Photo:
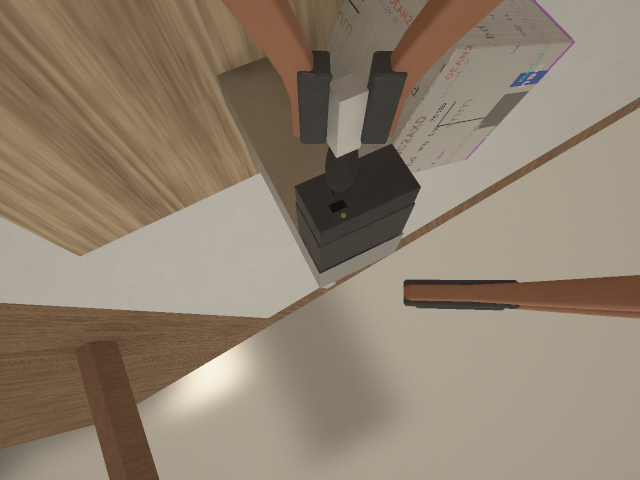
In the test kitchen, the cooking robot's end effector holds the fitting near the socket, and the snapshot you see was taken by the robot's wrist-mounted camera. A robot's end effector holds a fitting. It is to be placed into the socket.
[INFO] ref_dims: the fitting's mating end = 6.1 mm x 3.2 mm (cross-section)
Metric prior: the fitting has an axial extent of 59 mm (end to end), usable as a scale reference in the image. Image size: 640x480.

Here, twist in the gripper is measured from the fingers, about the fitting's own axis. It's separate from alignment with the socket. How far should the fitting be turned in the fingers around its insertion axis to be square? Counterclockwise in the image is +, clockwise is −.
-26.1°

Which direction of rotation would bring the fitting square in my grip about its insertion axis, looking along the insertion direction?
Clockwise
